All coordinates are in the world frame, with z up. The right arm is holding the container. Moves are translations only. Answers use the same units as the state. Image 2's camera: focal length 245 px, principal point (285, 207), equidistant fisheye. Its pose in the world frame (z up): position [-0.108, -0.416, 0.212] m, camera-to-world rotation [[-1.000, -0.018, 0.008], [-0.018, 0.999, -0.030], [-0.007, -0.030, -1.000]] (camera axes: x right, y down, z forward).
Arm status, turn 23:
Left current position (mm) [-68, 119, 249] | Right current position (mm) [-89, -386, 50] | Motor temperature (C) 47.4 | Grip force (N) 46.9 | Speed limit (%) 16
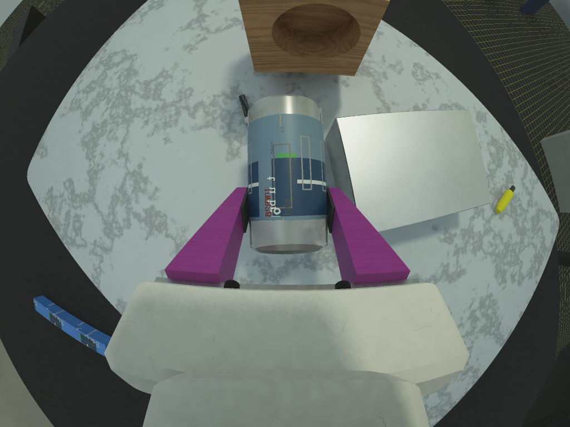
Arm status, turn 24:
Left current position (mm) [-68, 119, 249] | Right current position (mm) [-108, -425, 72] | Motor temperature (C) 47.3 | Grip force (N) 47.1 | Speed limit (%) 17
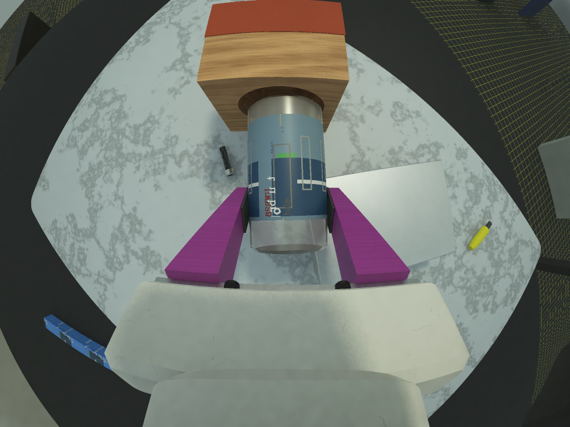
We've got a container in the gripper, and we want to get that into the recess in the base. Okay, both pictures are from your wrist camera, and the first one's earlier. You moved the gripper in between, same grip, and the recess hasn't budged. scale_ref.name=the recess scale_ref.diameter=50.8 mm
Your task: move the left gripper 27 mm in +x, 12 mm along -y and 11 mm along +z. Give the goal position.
[-41, 107, 260]
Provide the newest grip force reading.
47.1 N
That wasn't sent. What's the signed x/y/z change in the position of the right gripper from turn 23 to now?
[-19, -39, 22]
